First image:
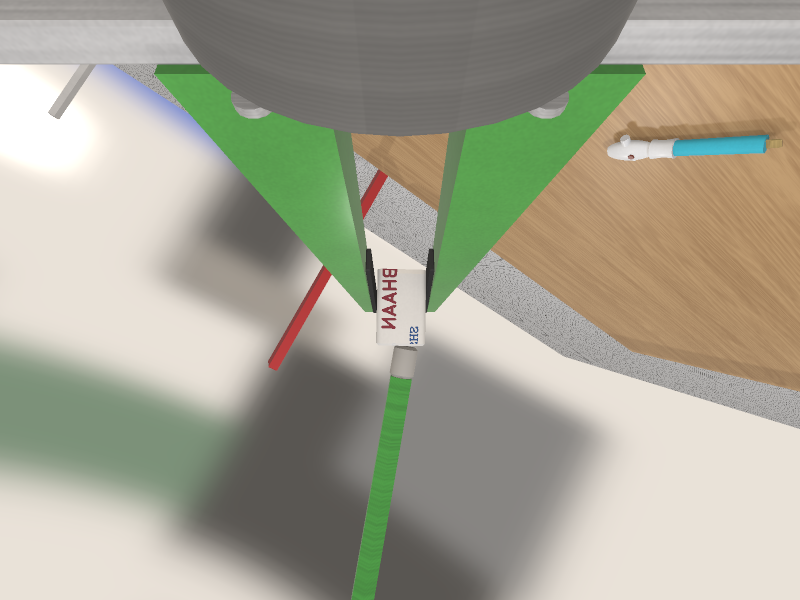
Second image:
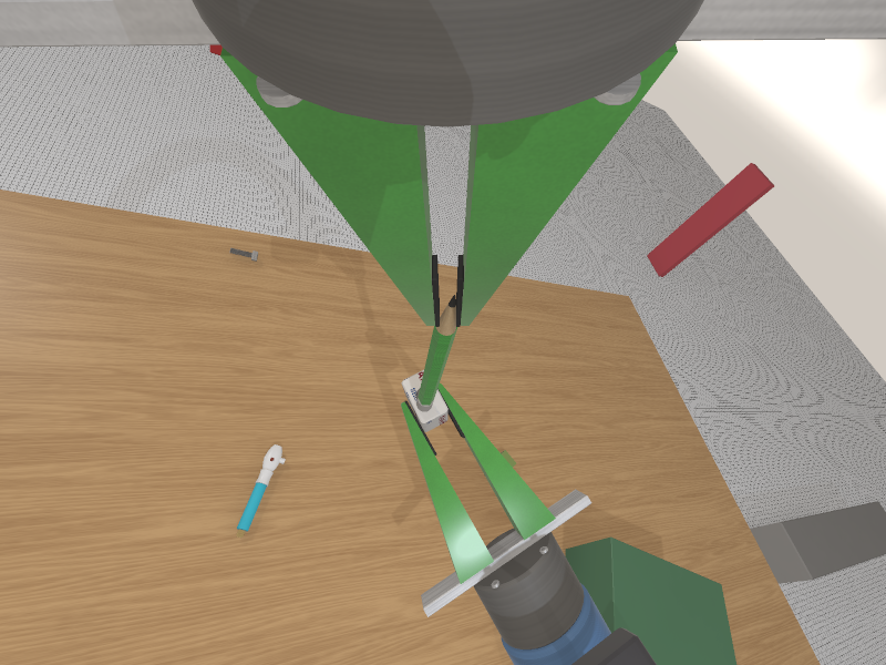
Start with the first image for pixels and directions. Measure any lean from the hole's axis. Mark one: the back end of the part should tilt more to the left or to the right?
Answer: right
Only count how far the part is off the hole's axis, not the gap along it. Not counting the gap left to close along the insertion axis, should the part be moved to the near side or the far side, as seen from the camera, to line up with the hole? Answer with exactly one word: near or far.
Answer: far
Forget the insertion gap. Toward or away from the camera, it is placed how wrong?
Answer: Too much toward the camera
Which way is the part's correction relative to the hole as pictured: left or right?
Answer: Left
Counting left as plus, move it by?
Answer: 3.1 mm
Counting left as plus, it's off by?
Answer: -3.1 mm
